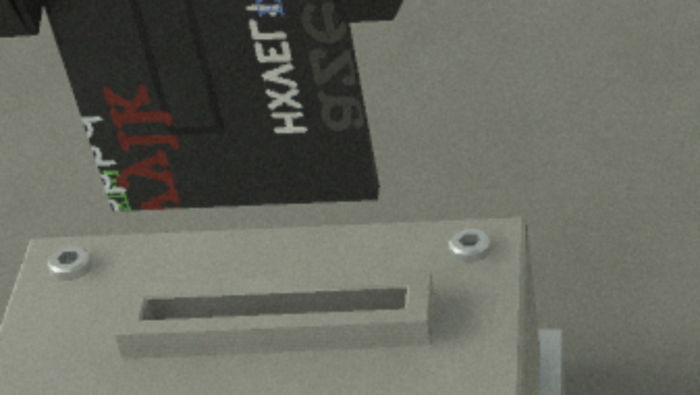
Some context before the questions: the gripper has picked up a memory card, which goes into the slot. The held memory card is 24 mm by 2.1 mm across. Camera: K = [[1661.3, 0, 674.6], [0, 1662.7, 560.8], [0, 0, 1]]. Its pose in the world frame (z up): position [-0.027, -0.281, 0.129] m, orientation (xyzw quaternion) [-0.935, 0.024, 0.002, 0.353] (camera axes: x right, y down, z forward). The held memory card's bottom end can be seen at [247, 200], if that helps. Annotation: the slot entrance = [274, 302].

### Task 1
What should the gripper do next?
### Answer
It's lined up and straight, so push it straight in.

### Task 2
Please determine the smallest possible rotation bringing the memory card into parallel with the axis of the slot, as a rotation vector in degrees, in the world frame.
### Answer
[0, 0, 0]

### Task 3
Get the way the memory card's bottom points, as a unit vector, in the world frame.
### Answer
[0.00, 0.00, -1.00]

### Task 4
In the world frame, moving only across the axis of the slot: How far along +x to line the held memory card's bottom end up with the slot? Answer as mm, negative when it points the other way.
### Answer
0.2
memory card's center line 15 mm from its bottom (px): [209, 53]
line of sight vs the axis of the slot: 52°
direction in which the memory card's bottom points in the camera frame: [0.02, 0.66, 0.75]
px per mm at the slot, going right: 10.6
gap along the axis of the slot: 11.7 mm
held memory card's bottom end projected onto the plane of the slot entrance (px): [273, 300]
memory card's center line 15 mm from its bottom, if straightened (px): [209, 53]
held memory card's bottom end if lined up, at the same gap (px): [248, 202]
